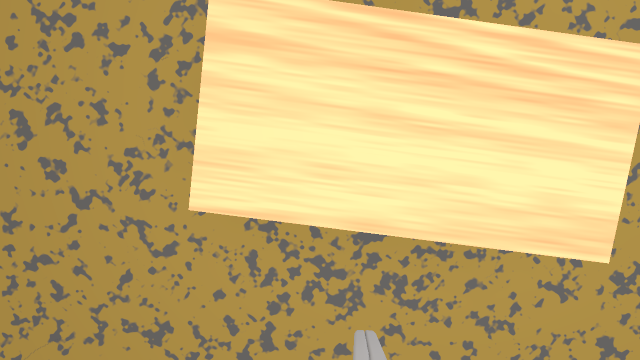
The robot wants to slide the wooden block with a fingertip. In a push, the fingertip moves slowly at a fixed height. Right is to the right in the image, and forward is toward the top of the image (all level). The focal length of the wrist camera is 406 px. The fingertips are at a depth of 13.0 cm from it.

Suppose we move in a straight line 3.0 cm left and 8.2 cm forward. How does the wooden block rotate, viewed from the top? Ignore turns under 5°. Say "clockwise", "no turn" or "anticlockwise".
clockwise
